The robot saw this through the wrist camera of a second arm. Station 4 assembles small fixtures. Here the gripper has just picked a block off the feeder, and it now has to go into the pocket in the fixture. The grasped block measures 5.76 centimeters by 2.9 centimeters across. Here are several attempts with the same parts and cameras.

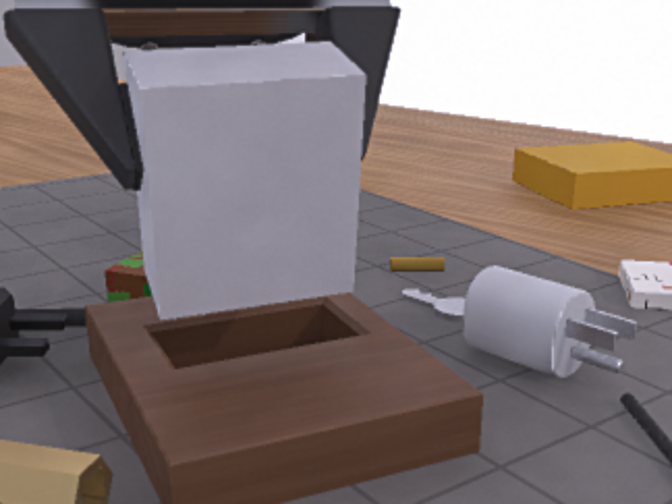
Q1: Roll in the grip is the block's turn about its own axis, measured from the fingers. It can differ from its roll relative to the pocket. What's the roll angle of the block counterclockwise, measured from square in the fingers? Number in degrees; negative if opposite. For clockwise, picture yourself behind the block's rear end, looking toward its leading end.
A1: -1
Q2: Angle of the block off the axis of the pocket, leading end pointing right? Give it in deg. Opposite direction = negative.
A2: -1
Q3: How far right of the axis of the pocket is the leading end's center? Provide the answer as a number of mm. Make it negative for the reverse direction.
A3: -2
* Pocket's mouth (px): (256, 329)
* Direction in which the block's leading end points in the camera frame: [-0.06, 0.83, 0.56]
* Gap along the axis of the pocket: 23 mm

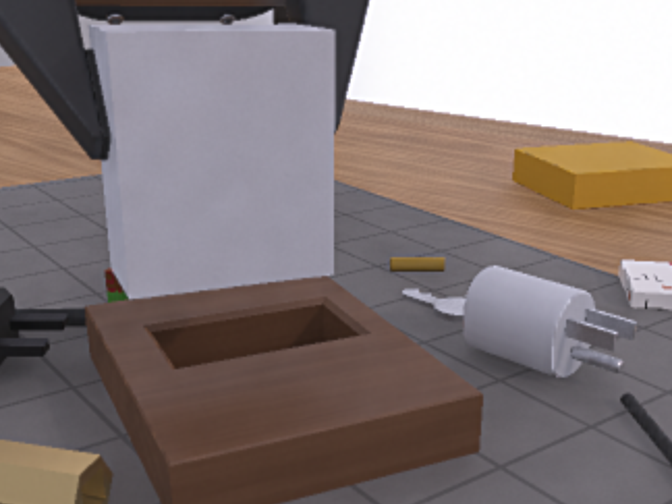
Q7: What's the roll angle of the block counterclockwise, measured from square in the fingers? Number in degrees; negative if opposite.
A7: 0
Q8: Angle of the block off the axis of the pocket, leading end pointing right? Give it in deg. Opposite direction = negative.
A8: 0
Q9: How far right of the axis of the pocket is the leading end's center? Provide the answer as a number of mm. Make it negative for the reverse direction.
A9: -10
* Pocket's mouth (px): (256, 329)
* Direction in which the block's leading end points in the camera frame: [-0.02, 0.93, 0.36]
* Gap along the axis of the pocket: 30 mm

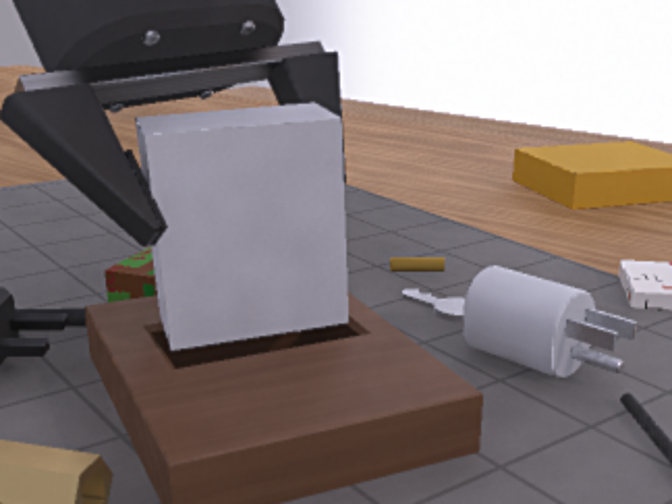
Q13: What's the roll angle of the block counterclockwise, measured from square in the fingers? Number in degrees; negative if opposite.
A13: -23
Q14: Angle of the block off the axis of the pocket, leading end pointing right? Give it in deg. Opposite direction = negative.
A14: 2
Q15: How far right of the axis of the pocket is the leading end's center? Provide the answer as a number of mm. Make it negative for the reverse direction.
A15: -1
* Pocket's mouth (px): (256, 329)
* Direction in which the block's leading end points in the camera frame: [0.02, 0.91, 0.40]
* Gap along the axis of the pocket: 2 mm
